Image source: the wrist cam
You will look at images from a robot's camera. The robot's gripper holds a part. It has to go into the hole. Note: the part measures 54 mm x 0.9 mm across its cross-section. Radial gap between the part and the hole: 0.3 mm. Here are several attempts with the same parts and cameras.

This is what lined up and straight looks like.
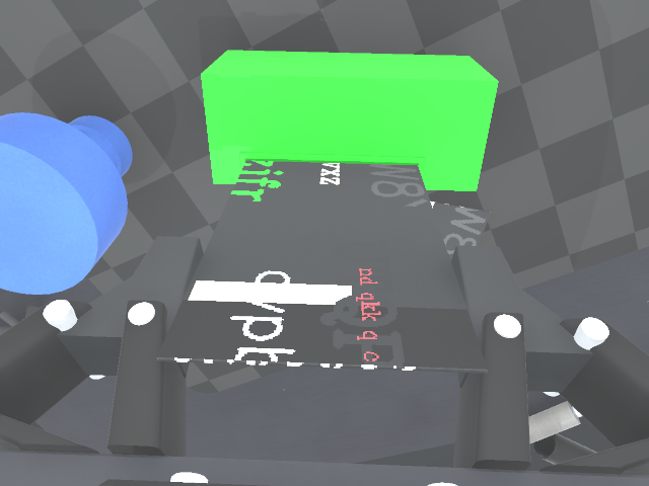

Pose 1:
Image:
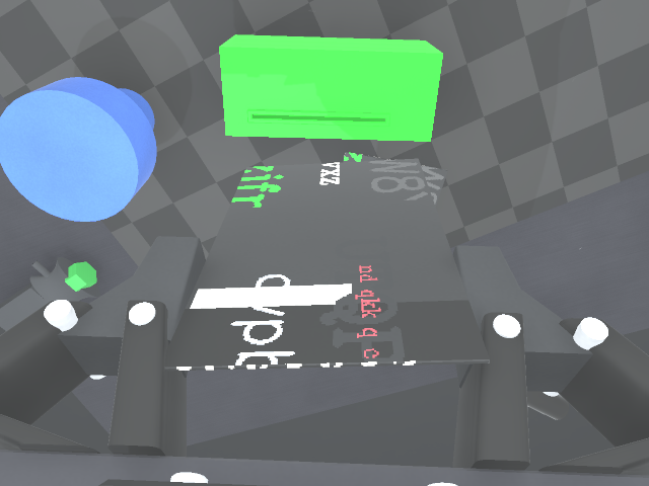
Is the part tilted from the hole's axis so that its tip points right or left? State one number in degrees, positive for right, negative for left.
2
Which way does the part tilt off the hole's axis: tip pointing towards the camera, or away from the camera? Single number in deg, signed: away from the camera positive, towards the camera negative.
-2
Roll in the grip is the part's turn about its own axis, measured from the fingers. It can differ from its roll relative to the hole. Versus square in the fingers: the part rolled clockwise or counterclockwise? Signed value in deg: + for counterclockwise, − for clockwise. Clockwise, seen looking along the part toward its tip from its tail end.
5
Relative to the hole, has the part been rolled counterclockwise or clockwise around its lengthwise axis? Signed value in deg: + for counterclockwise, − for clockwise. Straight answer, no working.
5
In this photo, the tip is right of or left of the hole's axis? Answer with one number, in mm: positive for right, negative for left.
4.6
